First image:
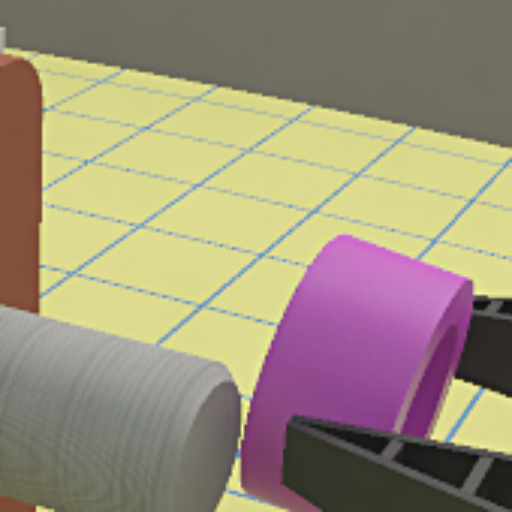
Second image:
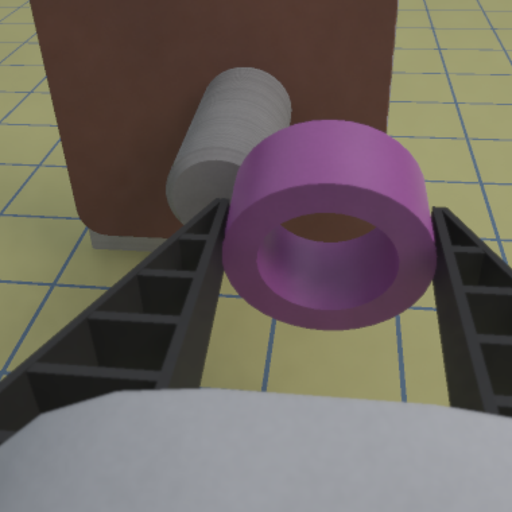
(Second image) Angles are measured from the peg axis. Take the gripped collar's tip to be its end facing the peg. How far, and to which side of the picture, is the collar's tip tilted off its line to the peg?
2° to the left

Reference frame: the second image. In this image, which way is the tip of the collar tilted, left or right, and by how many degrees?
Left, 2 degrees

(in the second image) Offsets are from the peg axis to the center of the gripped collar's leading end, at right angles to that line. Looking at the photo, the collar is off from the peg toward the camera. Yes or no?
Yes

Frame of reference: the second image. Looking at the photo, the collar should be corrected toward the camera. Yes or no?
No

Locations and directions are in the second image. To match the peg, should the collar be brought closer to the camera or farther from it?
Farther

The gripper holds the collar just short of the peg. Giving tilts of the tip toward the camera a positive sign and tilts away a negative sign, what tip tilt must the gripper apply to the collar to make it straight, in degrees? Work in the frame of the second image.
-7°

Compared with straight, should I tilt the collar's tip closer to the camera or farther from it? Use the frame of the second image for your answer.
Farther from the camera.

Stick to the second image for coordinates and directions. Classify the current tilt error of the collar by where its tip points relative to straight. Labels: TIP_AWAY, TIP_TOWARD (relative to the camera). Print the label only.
TIP_TOWARD

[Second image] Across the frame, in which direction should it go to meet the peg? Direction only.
left

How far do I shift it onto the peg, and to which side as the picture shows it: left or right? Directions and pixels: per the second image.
22.7 mm to the left

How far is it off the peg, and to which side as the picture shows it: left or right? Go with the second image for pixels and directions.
22.7 mm to the right
